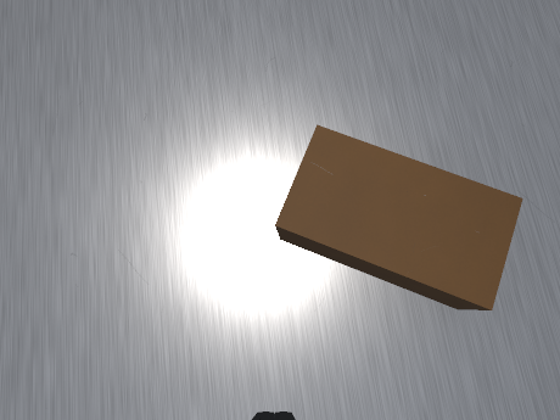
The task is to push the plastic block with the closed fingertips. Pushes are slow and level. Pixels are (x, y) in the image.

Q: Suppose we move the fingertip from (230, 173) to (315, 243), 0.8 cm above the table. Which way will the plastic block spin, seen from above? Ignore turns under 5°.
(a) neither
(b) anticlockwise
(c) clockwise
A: b
